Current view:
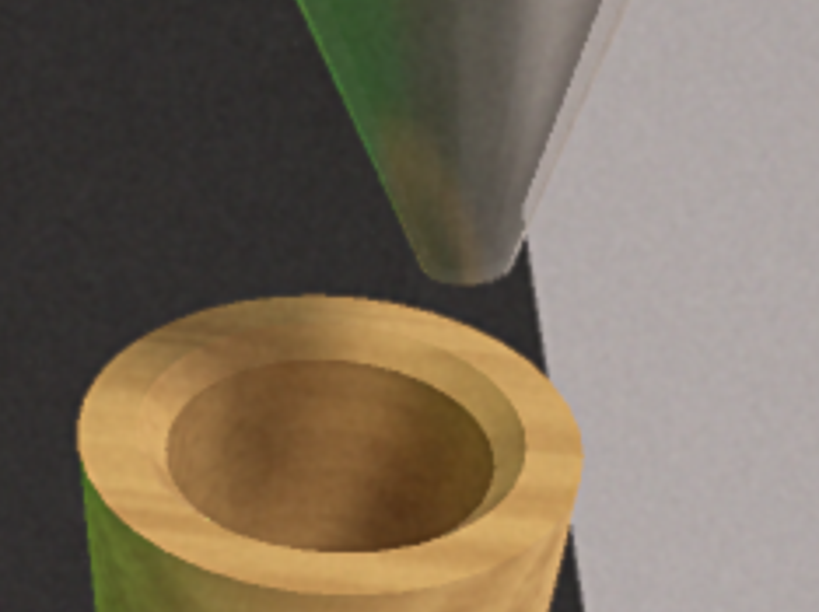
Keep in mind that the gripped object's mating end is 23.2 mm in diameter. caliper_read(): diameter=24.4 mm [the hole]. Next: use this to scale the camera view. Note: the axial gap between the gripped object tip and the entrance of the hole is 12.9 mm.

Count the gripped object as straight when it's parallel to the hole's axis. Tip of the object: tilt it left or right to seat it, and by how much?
Left by 8°
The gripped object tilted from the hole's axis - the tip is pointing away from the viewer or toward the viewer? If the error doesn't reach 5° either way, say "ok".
ok
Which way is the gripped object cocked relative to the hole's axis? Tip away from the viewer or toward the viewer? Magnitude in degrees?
Toward, 3°
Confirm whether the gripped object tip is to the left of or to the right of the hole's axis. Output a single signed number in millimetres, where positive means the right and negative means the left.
8.0
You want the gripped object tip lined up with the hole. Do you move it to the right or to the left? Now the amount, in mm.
Left, 8.0 mm
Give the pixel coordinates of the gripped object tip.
[466, 264]
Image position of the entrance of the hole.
[332, 427]
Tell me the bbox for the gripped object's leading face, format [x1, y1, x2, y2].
[422, 245, 511, 284]
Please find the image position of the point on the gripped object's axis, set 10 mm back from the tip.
[467, 101]
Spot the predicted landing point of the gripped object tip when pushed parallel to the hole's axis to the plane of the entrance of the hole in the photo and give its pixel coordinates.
[442, 433]
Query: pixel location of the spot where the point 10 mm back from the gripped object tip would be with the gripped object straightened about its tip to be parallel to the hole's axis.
[490, 105]
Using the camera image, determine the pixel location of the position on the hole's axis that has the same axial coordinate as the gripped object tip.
[344, 257]
